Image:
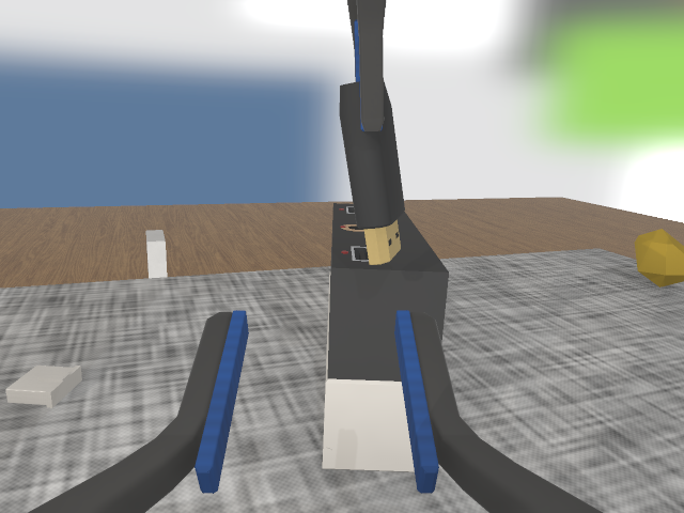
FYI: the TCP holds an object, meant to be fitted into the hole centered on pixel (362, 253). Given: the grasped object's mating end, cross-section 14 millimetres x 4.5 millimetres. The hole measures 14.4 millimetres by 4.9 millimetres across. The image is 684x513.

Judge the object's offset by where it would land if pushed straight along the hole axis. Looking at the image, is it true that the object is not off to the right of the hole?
No
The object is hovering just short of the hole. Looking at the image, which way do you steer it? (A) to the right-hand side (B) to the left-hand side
B
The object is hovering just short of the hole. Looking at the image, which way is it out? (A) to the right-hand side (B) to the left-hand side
A
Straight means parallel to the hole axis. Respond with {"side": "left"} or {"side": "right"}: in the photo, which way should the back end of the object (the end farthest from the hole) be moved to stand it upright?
{"side": "right"}
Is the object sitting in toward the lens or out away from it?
in
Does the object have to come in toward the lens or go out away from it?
out
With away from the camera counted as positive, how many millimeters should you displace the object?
24 mm
